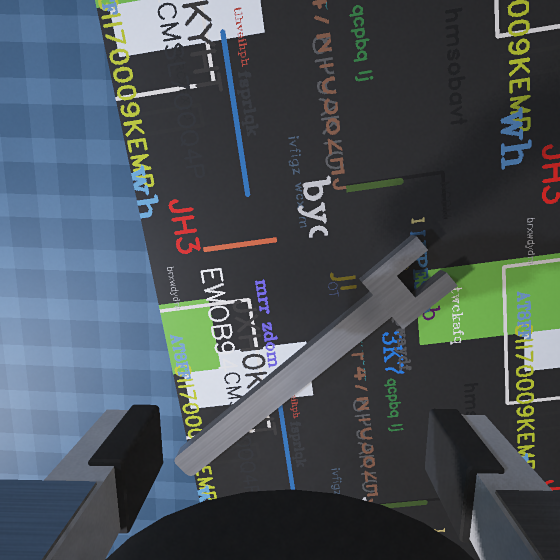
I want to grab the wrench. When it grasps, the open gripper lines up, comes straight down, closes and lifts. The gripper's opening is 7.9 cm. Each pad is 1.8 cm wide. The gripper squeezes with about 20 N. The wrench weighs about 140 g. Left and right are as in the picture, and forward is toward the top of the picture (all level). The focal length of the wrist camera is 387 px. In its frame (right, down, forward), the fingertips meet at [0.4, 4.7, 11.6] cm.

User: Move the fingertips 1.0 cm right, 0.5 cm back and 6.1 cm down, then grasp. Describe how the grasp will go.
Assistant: The fingers miss it, and close on air.

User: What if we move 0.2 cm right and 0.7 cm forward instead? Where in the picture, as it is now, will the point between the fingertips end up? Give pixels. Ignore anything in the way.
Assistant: [299, 416]

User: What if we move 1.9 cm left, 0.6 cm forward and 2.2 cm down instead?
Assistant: [239, 384]
